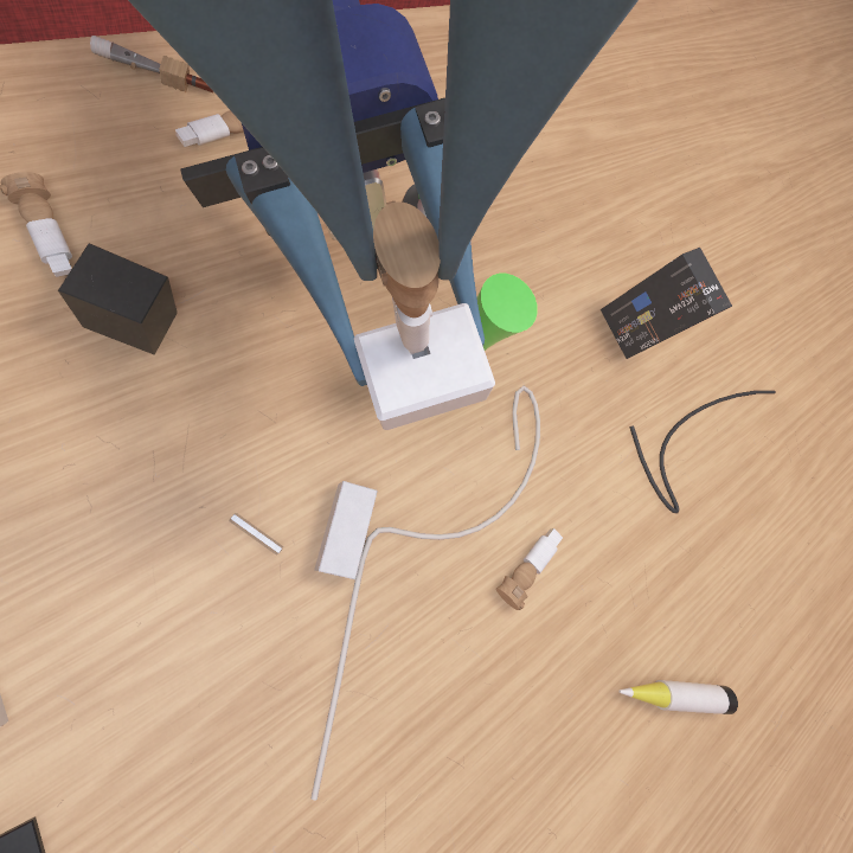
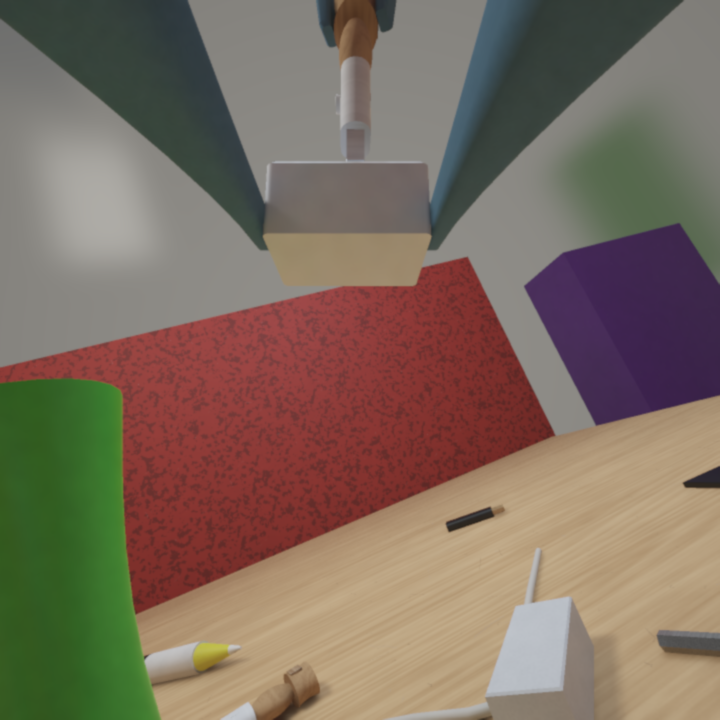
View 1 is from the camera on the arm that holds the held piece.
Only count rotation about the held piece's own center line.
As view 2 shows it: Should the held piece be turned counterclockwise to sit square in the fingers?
Yes
